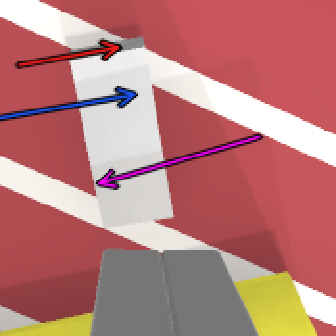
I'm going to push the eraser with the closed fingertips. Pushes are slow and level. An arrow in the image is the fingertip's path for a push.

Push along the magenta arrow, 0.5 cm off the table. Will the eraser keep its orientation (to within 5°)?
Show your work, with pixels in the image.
The push goes from (259, 137) to (99, 183).
In the image, it goes mostly left.
The center of mass is at (122, 134).
The push's line passes below the center of mass.
Pushing left, below the center of mass, turns it clockwise.
Answer: No
